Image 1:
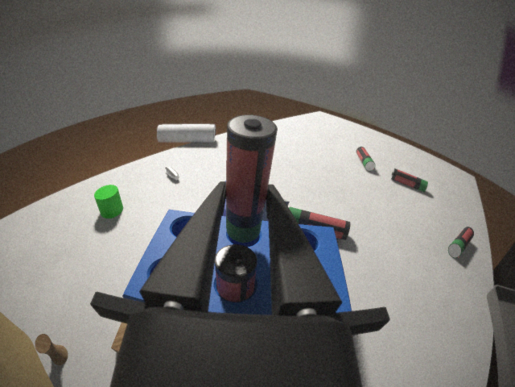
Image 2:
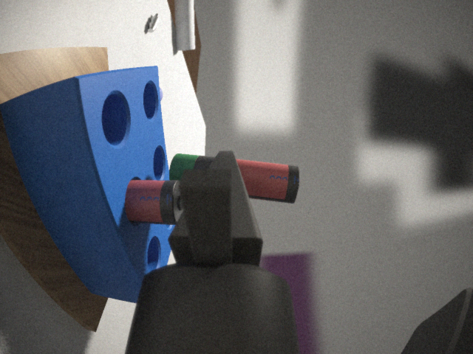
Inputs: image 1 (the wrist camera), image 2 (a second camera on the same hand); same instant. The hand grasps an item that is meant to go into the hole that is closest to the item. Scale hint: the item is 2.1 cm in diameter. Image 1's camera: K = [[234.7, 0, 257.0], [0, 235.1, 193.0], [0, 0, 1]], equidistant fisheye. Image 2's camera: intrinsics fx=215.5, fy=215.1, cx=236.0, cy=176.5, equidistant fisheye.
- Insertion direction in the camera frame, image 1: [-0.08, 0.83, 0.56]
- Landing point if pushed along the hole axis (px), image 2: (155,170)
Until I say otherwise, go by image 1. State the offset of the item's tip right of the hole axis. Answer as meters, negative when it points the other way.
-0.0006
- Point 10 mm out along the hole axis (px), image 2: (174,163)
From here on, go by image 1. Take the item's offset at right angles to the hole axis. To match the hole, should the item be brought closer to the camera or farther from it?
Farther
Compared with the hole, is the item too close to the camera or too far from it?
Too close
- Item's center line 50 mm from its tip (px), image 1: (248,163)
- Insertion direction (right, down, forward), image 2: [-1.00, 0.00, -0.01]
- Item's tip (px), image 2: (176,170)
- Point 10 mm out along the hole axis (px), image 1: (244,223)
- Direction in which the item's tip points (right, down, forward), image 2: [-0.99, -0.12, 0.12]
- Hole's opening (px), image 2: (159,164)
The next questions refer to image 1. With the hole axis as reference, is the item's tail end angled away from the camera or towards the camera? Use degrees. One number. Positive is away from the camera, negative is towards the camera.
-10
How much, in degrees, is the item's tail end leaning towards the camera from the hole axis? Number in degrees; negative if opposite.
10
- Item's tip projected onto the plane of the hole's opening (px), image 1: (242,243)
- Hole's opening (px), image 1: (244,234)
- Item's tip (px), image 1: (243,228)
